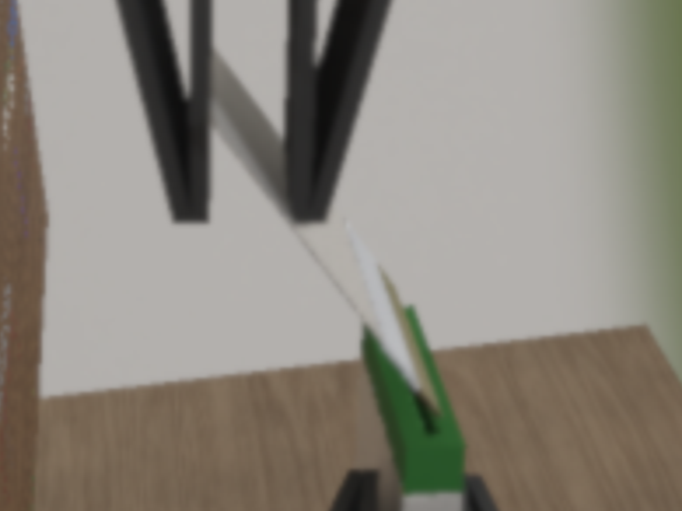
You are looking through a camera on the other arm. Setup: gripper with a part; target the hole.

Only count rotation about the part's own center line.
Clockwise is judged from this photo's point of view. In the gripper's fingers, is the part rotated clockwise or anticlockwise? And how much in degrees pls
8° anticlockwise
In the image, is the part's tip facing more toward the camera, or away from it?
Away
